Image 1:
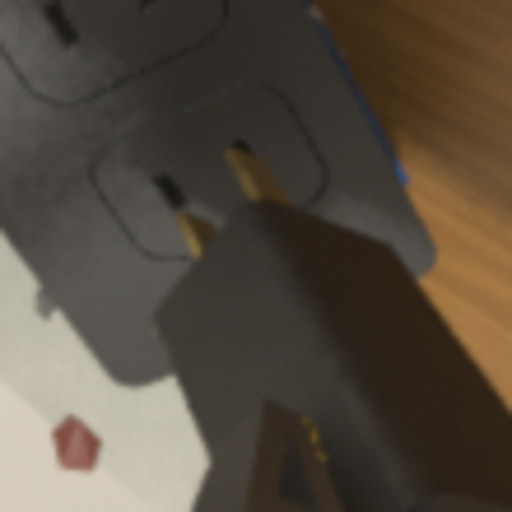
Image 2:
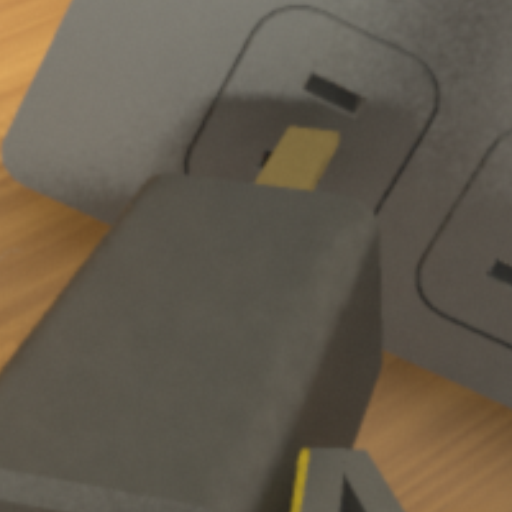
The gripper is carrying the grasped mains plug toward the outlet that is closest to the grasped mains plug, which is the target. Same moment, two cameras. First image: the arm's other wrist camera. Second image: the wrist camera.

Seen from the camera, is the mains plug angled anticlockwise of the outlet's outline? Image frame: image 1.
Yes
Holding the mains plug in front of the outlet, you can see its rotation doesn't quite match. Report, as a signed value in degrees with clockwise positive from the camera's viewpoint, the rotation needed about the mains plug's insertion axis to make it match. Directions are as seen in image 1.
+29 degrees
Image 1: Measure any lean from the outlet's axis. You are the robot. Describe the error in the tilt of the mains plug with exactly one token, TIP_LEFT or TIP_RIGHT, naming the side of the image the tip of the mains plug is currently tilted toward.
TIP_LEFT
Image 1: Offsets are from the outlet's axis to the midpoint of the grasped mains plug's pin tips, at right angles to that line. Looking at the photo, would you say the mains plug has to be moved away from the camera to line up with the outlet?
Yes
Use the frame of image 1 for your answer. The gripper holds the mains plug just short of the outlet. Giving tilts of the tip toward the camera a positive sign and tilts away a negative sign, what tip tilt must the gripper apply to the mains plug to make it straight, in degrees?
-7°
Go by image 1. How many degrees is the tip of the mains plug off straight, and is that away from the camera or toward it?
7°, toward the camera
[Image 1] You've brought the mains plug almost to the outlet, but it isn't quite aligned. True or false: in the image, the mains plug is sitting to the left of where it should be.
False
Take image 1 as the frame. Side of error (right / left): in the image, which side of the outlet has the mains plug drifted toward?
Right
